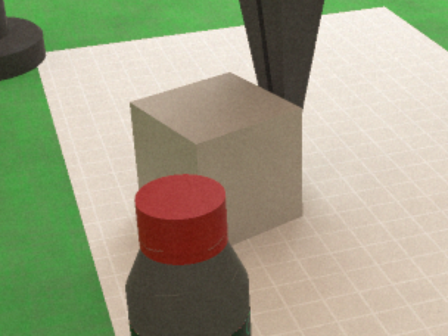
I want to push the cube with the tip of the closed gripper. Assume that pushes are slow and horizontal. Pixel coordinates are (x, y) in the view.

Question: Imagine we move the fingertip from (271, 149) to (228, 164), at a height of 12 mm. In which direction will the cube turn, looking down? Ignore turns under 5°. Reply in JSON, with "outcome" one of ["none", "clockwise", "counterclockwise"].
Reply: {"outcome": "counterclockwise"}

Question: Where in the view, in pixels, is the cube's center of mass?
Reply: (217, 160)

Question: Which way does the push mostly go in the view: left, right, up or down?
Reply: left
